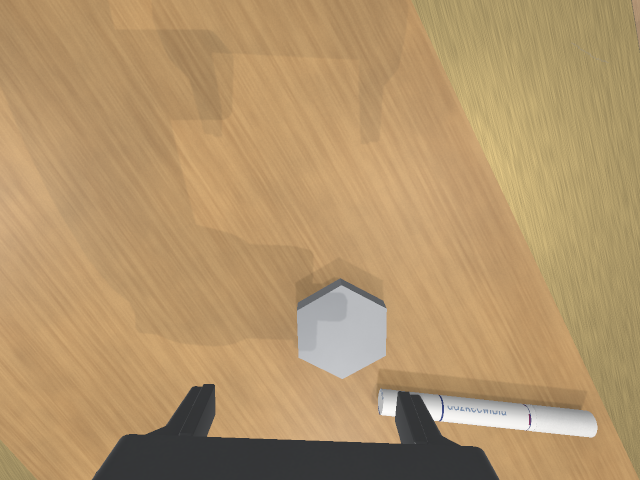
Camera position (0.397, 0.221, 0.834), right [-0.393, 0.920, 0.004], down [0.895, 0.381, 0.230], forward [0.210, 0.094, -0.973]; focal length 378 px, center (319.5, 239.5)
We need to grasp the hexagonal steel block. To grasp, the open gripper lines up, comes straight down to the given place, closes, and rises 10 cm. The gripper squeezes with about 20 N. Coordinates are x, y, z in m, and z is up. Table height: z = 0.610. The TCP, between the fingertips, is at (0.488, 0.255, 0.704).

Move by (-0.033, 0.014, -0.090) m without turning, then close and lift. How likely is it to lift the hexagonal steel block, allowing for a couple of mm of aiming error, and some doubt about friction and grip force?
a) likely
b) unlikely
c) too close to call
b

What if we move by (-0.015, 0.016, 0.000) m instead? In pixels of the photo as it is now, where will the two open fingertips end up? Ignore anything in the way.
(268, 382) and (450, 389)

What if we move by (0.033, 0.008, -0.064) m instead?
(239, 379) and (361, 384)

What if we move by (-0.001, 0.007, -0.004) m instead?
(235, 397) and (410, 404)

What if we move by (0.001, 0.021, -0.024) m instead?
(272, 384) and (426, 390)

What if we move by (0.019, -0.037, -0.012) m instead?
(126, 387) and (294, 394)

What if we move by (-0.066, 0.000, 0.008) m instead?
(275, 254) and (485, 263)

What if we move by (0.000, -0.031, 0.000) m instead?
(138, 371) and (322, 378)
